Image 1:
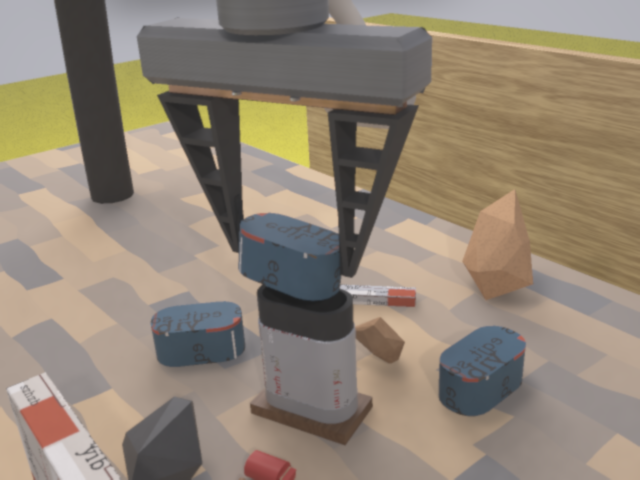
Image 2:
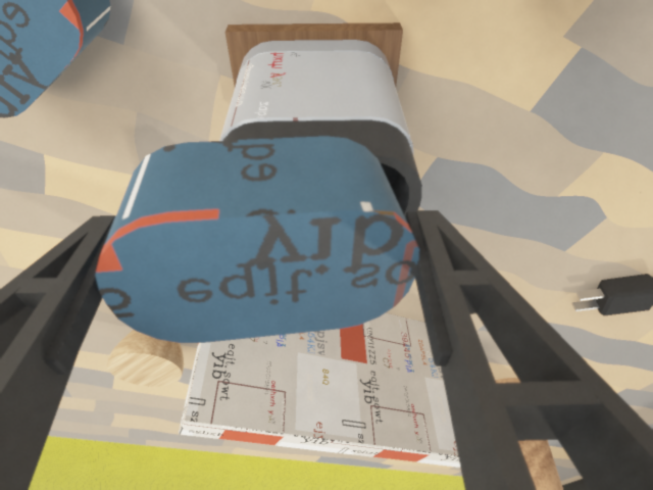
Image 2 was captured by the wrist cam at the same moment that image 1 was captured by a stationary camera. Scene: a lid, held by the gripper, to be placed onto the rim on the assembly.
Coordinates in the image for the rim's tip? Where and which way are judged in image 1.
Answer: [304, 295]
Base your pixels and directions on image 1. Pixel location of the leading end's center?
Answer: [288, 276]
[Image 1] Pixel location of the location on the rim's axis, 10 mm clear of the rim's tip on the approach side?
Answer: [303, 279]
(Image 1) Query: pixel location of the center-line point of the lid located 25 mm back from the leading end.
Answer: [292, 237]
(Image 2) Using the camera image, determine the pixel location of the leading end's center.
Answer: [263, 201]
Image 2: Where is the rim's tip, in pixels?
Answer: [316, 202]
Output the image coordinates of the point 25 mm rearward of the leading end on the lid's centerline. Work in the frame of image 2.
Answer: [267, 273]
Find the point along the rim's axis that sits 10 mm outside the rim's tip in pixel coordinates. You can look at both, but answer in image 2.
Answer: [316, 228]
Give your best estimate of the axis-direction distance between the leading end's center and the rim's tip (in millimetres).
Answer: 6 mm
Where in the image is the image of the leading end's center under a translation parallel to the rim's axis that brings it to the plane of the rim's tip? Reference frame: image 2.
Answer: [265, 186]
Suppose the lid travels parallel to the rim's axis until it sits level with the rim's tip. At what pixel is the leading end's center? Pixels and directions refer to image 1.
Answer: [289, 285]
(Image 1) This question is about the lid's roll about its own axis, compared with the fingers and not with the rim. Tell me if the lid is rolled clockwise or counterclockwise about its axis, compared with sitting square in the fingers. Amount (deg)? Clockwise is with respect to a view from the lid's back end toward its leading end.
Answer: clockwise, 2 deg
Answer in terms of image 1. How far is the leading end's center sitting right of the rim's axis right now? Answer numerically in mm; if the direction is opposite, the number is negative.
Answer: -8
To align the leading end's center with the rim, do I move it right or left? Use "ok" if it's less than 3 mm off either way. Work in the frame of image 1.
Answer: right
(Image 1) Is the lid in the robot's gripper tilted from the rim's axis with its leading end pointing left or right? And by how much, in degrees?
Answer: left, 8 deg
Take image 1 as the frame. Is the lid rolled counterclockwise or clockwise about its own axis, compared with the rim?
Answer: clockwise
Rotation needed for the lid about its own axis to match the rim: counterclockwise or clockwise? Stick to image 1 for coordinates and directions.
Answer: counterclockwise
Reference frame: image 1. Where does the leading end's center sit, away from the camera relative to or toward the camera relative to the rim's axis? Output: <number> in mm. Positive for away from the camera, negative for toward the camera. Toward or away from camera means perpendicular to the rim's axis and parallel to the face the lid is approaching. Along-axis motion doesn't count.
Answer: +12
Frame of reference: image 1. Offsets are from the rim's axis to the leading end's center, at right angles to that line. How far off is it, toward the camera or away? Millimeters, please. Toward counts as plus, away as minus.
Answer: -12 mm
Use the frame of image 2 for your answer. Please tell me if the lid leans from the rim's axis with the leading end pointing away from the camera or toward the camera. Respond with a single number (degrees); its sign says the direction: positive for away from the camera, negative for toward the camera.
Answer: +5
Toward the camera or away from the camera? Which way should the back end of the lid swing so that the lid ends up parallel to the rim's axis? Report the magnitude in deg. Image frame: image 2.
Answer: away, 5 deg
